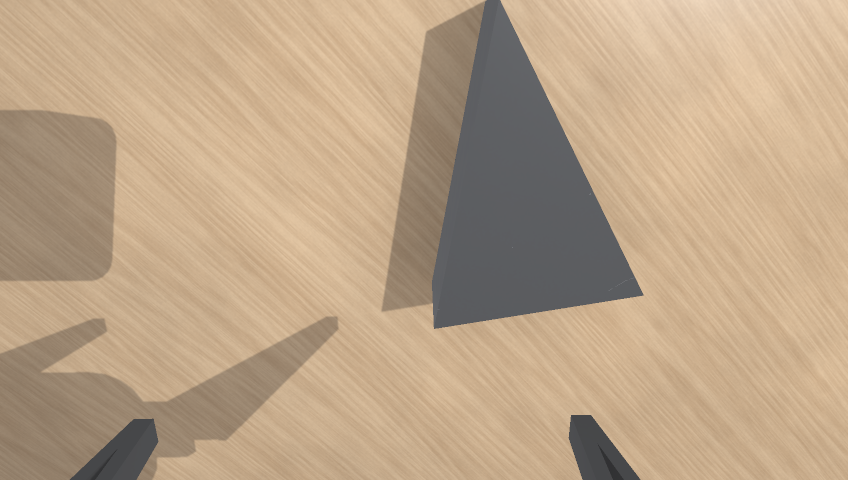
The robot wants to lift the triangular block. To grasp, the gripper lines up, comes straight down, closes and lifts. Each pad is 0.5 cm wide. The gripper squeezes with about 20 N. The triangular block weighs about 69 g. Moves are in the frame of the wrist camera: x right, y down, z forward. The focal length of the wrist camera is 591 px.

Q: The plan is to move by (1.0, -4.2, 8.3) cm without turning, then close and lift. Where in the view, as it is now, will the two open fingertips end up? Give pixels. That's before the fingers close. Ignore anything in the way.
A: (311, 204) and (534, 202)

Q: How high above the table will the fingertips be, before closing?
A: 0.7 cm

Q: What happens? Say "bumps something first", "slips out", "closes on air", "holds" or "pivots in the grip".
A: bumps something first
